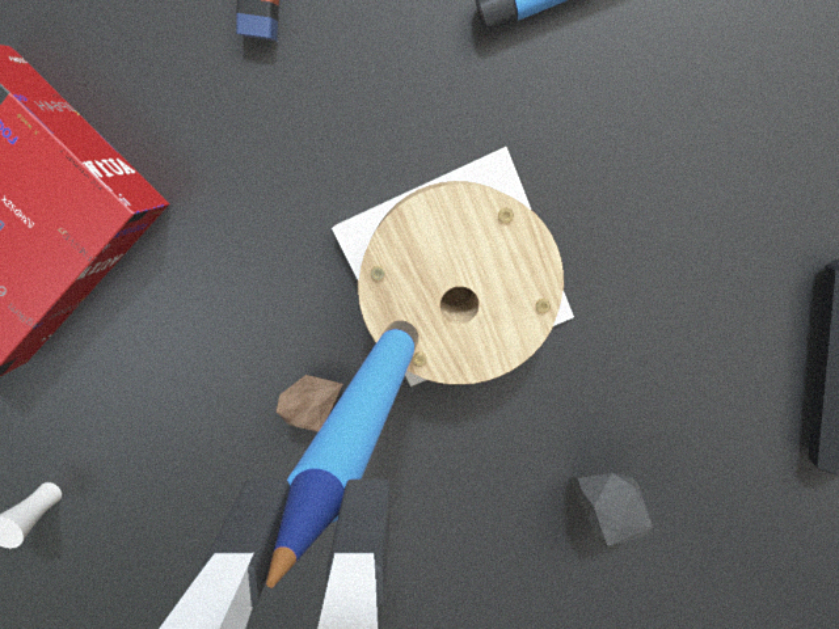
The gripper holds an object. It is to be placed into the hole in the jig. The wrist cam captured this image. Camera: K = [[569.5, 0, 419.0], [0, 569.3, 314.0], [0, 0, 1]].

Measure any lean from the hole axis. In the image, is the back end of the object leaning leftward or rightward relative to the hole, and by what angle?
Leftward, 8°
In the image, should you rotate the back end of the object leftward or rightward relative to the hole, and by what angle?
Rightward, 8°
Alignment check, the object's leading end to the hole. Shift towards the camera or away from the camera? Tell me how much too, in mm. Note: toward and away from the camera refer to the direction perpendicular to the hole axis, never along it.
9.1 mm towards
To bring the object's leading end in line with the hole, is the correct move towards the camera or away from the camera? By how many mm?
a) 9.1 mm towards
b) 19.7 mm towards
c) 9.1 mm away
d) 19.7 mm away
a
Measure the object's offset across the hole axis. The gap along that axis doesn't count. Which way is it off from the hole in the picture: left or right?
Left
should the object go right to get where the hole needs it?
yes
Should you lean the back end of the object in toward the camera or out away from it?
away
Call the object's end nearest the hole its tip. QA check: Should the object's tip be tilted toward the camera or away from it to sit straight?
The tip should be tilted 2° toward the camera.
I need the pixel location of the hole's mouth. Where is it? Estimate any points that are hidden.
(459, 305)
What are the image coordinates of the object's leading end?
(401, 336)
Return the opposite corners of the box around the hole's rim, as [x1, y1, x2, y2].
[440, 286, 479, 324]
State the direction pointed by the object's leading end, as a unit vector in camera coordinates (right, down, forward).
[0.13, -0.26, 0.96]
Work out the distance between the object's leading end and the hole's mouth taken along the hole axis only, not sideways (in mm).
7.7
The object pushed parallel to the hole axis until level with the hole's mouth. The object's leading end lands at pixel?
(402, 331)
